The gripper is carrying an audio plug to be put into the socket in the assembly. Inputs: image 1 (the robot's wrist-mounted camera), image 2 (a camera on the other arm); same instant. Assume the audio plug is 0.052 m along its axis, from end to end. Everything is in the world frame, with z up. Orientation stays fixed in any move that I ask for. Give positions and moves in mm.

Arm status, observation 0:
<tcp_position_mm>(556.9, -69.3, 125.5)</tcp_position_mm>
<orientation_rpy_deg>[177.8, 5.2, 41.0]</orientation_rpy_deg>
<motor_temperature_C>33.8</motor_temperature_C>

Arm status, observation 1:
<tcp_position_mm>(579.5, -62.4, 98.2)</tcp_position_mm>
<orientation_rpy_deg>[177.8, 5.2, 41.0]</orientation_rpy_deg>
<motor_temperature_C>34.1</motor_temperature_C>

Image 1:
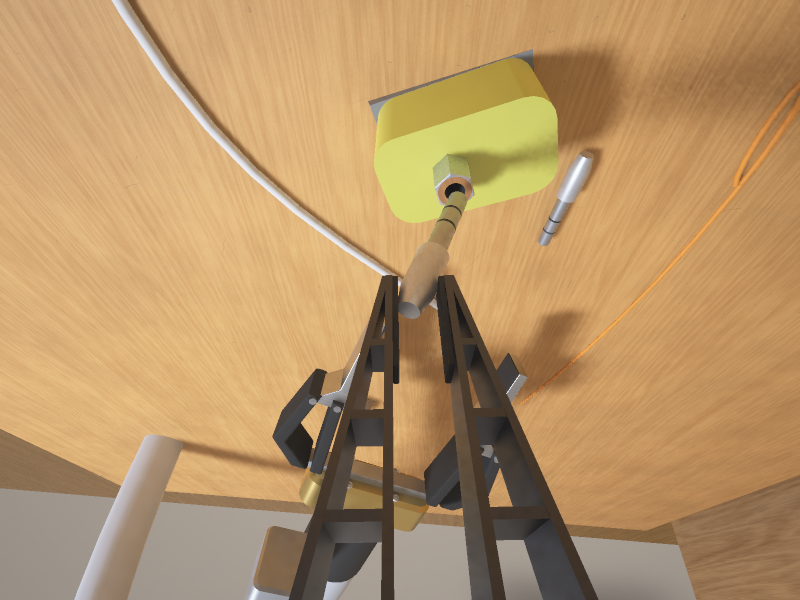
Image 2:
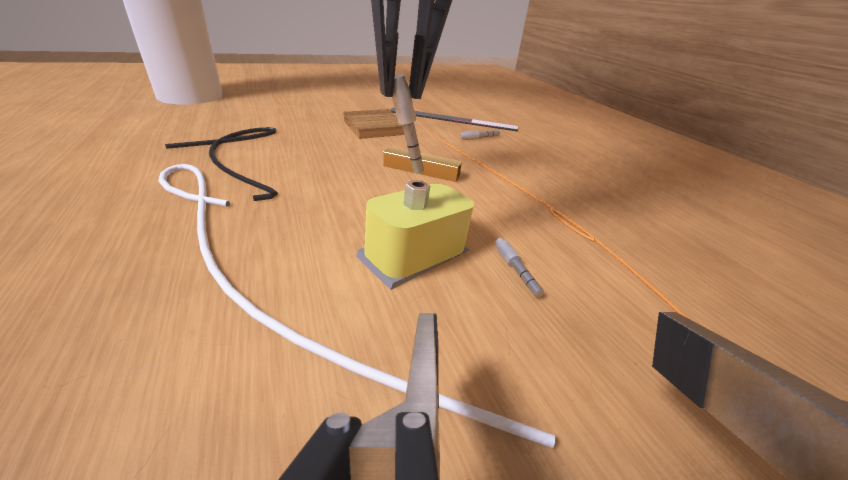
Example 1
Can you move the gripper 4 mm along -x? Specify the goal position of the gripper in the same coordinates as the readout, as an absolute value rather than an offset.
(575.5, -62.4, 98.2)
